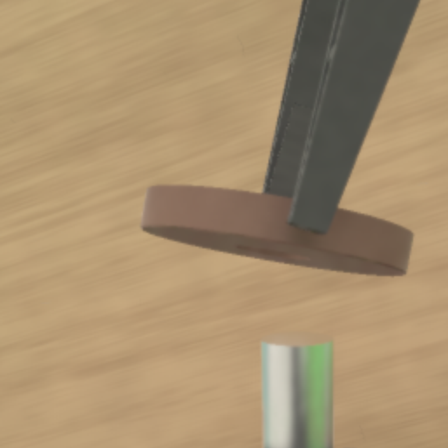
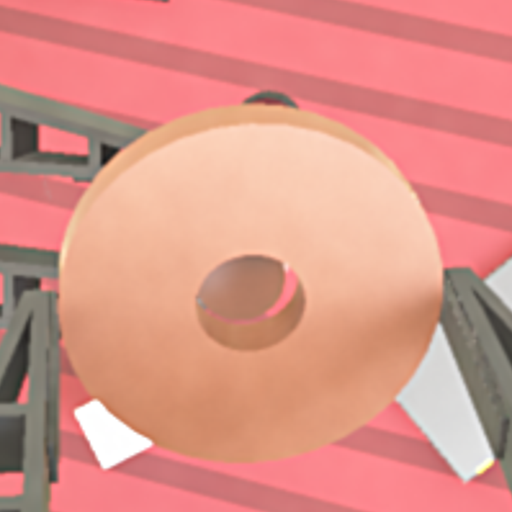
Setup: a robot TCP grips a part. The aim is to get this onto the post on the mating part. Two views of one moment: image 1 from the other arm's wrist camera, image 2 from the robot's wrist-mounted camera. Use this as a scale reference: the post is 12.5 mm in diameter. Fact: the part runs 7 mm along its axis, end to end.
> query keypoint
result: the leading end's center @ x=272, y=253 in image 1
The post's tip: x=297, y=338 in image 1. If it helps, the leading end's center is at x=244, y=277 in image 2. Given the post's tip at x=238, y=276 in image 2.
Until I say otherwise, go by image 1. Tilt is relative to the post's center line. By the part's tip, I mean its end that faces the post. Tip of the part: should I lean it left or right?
Right.
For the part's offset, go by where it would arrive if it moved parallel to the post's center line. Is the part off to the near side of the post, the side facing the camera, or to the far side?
far
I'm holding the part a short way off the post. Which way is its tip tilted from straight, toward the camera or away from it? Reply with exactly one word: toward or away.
toward
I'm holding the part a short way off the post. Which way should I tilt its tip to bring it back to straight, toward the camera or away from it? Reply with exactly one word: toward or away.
away
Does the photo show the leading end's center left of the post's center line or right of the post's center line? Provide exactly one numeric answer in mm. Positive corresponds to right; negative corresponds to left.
-4.1
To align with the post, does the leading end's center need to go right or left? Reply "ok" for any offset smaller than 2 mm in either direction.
right
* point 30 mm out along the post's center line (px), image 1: x=296, y=158
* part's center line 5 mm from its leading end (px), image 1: x=277, y=223
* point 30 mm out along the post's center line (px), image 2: x=223, y=349
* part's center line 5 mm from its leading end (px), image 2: x=249, y=297
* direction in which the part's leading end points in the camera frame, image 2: [-0.02, -0.42, 0.91]
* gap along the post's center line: 14.6 mm
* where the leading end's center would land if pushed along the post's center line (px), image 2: x=250, y=247
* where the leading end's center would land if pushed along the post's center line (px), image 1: x=273, y=337
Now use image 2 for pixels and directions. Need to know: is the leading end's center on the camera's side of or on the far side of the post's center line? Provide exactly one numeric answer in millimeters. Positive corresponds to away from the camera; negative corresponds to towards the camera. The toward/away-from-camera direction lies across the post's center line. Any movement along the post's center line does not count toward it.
-4.2
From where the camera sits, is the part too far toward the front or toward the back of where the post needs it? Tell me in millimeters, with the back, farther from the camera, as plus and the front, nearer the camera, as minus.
-4.2 mm
